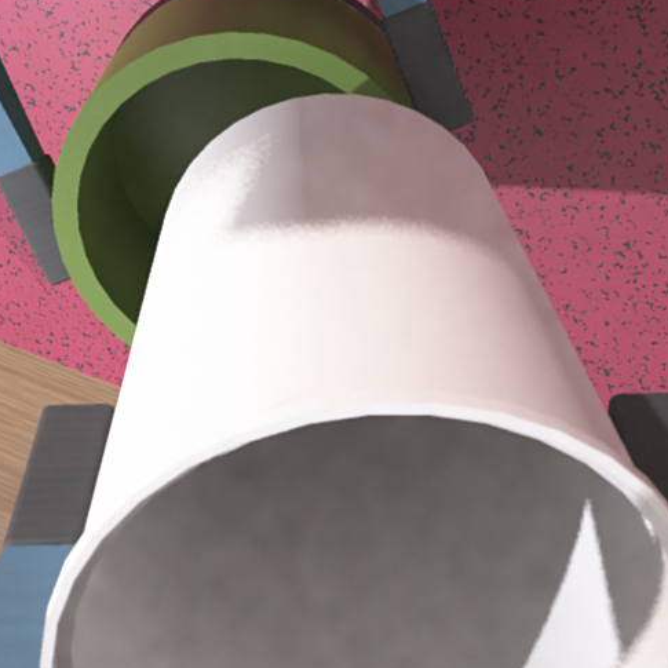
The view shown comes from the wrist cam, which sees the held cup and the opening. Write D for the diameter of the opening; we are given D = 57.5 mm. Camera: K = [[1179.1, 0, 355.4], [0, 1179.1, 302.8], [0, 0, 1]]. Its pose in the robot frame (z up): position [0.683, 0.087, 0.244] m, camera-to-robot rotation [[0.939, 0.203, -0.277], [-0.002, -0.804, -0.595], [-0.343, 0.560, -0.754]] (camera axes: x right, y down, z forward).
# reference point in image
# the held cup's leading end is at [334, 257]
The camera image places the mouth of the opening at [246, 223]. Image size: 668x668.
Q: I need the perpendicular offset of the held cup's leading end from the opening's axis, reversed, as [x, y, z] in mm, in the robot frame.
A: [-14.1, -0.3, 5.3]

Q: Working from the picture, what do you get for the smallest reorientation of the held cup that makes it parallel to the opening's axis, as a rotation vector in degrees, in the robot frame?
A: [-1, -3, 1]

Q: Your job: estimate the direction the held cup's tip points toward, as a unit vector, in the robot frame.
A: [-0.40, -0.12, -0.91]

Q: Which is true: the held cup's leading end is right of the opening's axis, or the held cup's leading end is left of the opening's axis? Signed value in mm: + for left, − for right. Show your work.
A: Tip at [334, 257], opening at [246, 223]
Gap along the axis ≈ 13.9 mm
Pushed straight in, it lands at [335, 221]
Its miss has a component of 87.8 px right
Scale that way ≈ 5.87 px/mm
Offset = 87.8 / 5.87 = 15.0 mm
=> -15.0

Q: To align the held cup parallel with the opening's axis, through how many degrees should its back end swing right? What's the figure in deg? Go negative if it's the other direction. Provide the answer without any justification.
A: -4

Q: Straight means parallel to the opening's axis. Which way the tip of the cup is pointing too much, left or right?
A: It points too much to the left.

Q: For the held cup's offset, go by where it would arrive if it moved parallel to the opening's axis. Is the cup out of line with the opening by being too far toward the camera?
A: Yes

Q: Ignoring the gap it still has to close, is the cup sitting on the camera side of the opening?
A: Yes

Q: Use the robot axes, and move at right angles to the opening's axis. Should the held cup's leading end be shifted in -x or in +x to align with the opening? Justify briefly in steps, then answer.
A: Move right ≈ -14.9 mm, along [0.94, -0.12, -0.33]
Move away from the camera ≈ 2.1 mm, along [-0.06, -0.98, 0.17]
x: -14.9 × 0.94 + 2.1 × -0.06 = -14.1 mm
=> -x

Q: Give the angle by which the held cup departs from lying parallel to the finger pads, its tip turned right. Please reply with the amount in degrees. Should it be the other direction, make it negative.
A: -4

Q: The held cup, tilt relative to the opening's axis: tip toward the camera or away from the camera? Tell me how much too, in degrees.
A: Toward, 1 degree

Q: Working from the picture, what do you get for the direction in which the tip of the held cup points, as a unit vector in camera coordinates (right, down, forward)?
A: [-0.07, -0.49, 0.87]

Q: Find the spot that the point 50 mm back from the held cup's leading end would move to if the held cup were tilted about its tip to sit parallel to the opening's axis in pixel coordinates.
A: [330, 436]
